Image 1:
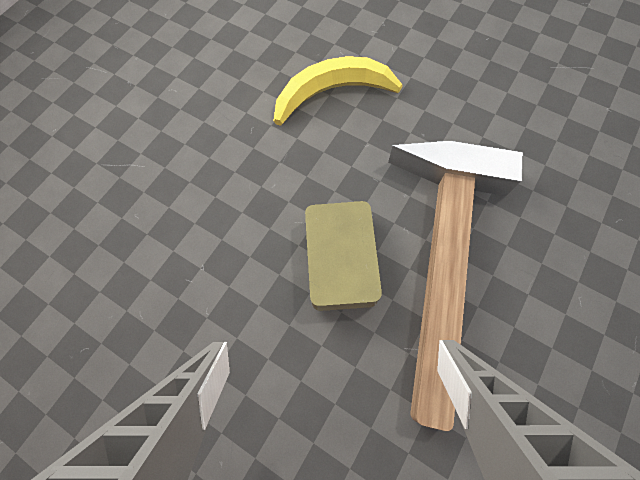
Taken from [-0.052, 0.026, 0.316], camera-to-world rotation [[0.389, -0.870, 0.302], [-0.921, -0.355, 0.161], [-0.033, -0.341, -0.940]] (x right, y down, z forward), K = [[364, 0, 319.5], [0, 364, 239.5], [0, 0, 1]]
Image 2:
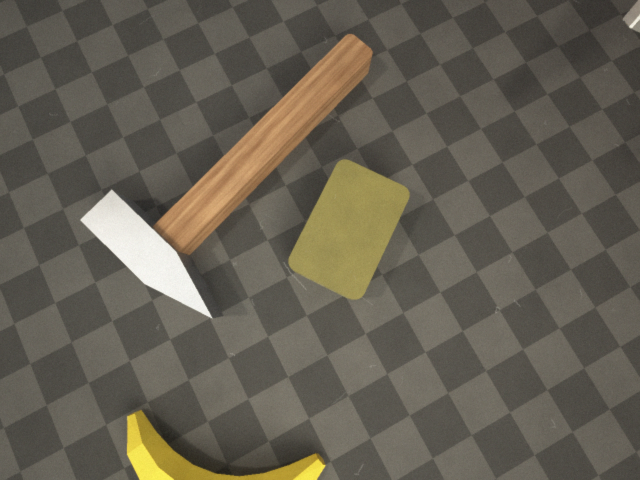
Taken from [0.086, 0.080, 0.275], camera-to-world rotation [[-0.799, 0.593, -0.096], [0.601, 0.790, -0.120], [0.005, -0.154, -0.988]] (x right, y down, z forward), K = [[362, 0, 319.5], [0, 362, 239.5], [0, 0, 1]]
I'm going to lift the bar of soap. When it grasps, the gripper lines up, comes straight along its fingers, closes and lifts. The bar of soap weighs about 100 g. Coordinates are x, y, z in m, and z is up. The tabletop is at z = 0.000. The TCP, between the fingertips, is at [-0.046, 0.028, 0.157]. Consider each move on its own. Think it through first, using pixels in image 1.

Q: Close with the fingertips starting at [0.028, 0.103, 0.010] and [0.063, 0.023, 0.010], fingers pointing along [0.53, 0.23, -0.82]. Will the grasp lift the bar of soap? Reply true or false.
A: Open fingertips: [286, 248] and [384, 246]
Their height above the table: 0.010 m
Way in: clear.
The fingers overlap it by 0.025 m from their tips.
Width at the pads: 0.057 m
Once gripped, the pads press on it head-on.
Weight: about 100 g
Center of mass: [341, 255]
The pads can hold that.
Answer: true

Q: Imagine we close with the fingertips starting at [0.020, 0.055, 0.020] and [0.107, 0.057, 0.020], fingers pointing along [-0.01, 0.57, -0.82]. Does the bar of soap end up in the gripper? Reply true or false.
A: Open fingertips: [332, 273] and [367, 186]
Their height above the table: 0.020 m
Way in: a finger hits the bar of soap at [346, 278].
Answer: false

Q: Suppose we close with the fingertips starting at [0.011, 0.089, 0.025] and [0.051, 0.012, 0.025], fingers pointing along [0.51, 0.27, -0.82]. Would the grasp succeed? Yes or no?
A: Open fingertips: [290, 267] and [395, 257]
Their height above the table: 0.025 m
Way in: clear.
The fingers overlap it by 0.006 m from their tips.
Width at the pads: 0.057 m
Once gripped, the pads press on it head-on.
Weight: about 100 g
Center of mass: [341, 255]
The pads can hold that.
Answer: Yes
